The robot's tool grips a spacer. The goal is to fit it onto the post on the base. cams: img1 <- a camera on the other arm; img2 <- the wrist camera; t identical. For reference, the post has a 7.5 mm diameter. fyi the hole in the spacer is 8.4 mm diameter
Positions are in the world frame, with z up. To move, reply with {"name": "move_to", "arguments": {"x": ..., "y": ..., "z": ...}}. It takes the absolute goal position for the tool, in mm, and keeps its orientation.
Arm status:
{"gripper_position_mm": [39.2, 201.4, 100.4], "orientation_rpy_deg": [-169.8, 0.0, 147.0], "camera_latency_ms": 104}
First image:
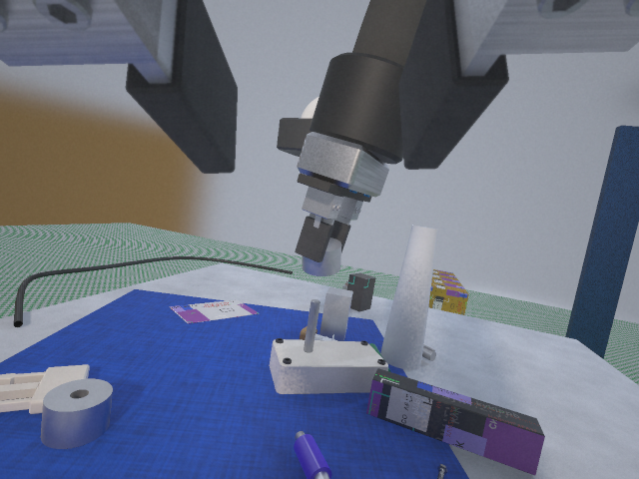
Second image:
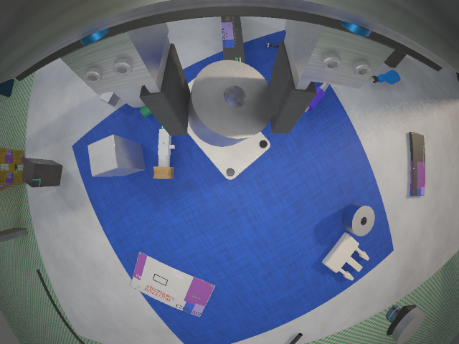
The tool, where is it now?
[39.2, 201.4, 100.4]
